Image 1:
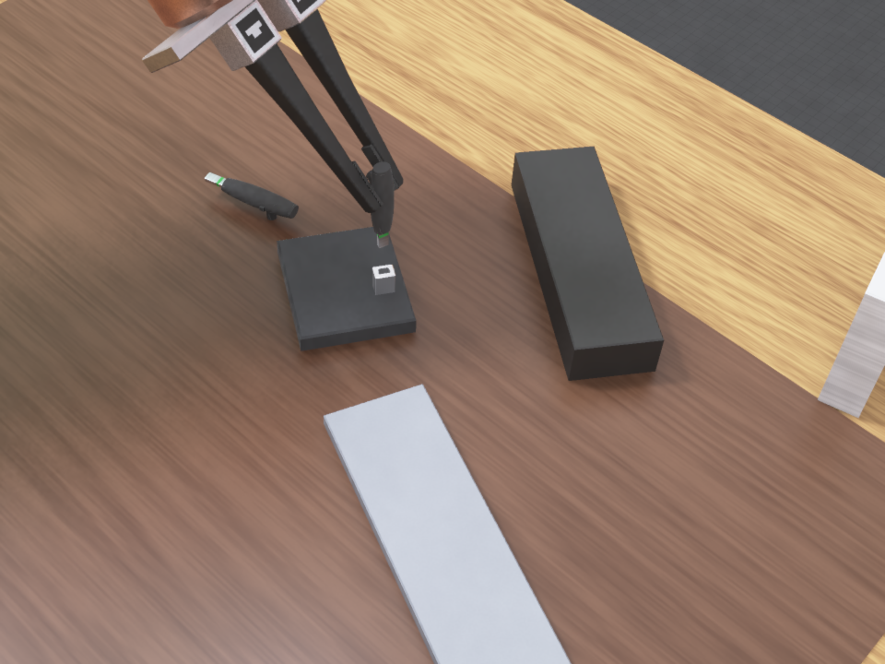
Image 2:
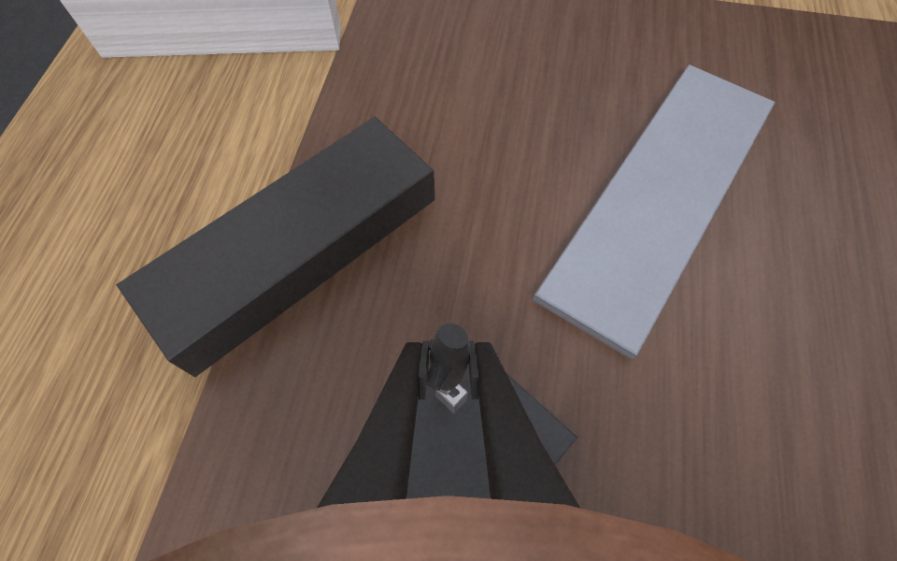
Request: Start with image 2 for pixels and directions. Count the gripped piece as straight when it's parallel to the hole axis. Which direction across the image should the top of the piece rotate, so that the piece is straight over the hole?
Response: Left
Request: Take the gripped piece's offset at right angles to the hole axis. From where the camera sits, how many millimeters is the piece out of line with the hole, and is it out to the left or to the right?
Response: 2.6 mm, to the left
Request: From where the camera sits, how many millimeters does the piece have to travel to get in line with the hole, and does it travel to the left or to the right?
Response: 2.6 mm, to the right
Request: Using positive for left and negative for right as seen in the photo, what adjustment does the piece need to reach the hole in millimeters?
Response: -2.6 mm
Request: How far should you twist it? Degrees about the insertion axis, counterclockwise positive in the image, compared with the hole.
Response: -14.8
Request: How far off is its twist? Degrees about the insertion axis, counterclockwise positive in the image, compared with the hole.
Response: +14.8
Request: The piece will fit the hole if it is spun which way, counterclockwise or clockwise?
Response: clockwise
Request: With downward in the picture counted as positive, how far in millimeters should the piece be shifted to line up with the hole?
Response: -2.6 mm
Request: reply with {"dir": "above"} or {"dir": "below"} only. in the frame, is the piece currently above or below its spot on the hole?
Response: {"dir": "below"}
